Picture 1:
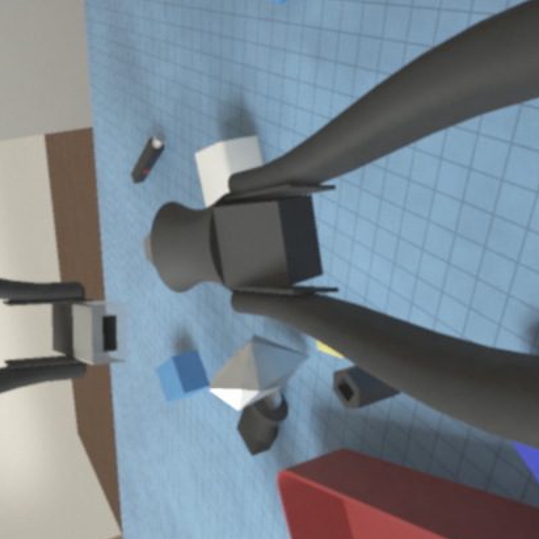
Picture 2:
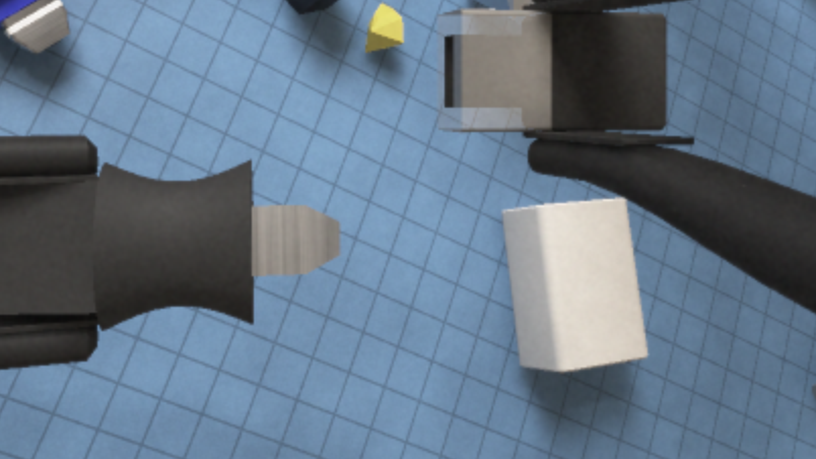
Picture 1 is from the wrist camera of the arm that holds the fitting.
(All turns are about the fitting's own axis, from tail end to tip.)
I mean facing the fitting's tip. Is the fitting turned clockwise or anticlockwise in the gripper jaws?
Clockwise
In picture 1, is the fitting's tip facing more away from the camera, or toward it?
Away
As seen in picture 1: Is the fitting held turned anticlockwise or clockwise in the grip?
Anticlockwise
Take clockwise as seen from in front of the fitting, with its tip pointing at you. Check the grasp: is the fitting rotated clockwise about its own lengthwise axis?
Yes
